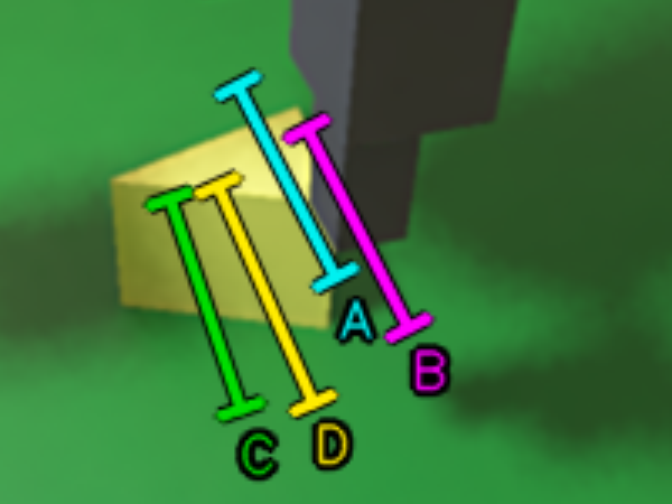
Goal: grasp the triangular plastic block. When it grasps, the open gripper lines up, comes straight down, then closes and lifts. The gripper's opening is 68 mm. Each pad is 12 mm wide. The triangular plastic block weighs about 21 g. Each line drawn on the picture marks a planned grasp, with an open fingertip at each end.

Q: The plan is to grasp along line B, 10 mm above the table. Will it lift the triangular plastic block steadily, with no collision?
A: No
